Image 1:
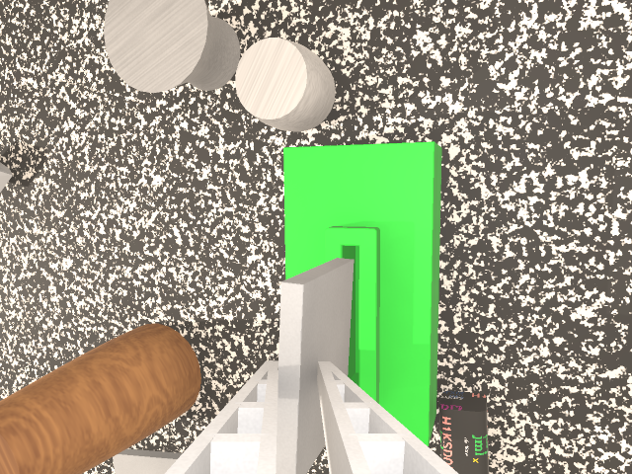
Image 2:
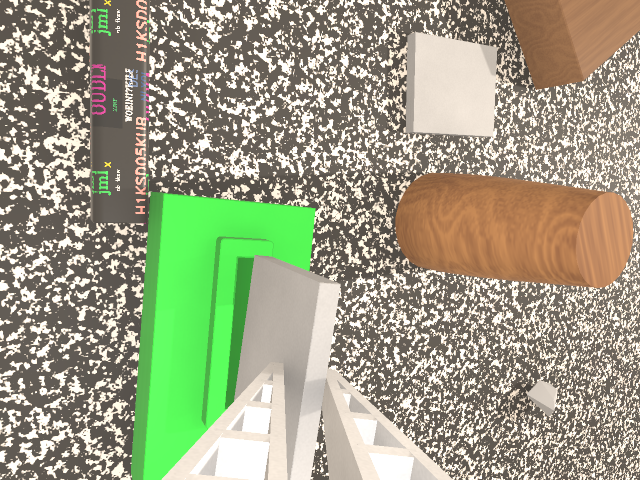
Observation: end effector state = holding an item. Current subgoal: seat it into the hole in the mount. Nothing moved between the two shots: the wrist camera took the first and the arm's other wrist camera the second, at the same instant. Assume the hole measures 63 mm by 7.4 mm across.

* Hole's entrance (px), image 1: (350, 320)
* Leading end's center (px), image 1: (341, 336)
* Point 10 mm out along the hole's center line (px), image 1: (343, 326)
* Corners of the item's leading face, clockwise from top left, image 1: (337, 257), (354, 259), (345, 412), (329, 409)
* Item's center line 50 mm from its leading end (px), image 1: (291, 385)
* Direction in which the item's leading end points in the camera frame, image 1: [0.33, -0.10, 0.94]
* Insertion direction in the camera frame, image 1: [0.33, -0.11, 0.94]
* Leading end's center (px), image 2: (251, 335)
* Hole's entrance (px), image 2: (240, 334)
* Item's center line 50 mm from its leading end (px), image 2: (310, 386)
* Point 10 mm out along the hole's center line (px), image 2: (248, 341)
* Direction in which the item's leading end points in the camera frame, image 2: [-0.48, -0.13, 0.87]
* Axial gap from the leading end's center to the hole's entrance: 13 mm
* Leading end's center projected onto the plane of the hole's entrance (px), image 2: (240, 326)
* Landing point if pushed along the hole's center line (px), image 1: (350, 327)

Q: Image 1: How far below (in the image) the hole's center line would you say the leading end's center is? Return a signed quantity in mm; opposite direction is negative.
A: 3

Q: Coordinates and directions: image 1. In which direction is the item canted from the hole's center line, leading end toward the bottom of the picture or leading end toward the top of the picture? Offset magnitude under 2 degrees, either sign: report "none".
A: none

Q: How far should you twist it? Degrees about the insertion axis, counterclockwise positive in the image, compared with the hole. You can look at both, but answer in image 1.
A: +2.9
